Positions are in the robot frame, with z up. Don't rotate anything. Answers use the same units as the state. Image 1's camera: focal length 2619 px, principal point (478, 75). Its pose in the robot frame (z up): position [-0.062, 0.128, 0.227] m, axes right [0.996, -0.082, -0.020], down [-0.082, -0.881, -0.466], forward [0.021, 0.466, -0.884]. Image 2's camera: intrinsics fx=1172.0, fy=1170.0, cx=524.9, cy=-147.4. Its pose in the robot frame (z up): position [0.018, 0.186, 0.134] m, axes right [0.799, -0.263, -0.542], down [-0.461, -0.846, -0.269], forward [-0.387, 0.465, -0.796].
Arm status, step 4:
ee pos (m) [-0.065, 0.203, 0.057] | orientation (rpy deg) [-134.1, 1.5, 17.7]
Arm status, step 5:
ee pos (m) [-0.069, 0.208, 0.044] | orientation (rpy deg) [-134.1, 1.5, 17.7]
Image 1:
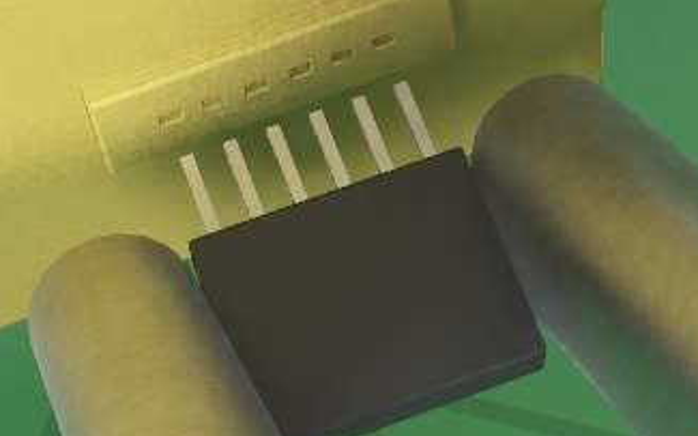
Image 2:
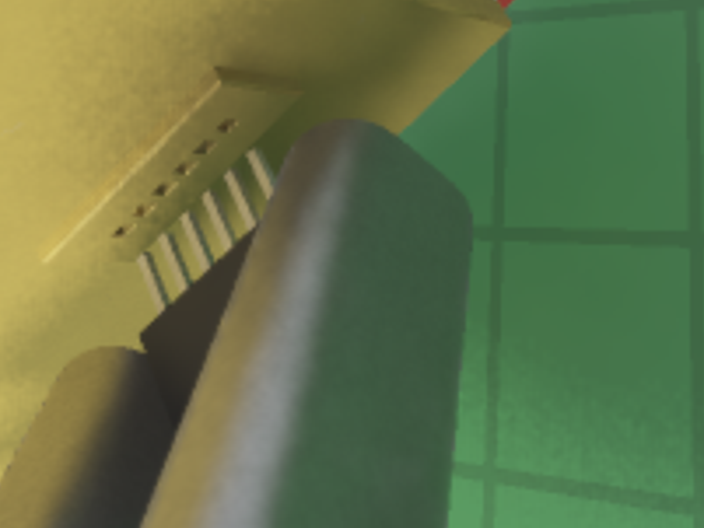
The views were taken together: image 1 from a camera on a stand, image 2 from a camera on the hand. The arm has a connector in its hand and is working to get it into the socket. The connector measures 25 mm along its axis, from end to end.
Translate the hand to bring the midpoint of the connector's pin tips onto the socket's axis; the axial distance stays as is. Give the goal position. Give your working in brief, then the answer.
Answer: Now at [-0.069, 0.208, 0.044]
Move by [0.000, 0.000, 0.002]
x: -0.069 + 0.000 = -0.069
y: 0.208 + 0.000 = 0.208
z: 0.044 + 0.002 = 0.046
So: [-0.069, 0.208, 0.046]
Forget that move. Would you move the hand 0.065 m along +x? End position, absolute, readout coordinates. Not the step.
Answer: [-0.004, 0.208, 0.044]
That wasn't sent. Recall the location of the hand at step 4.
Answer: [-0.065, 0.203, 0.057]
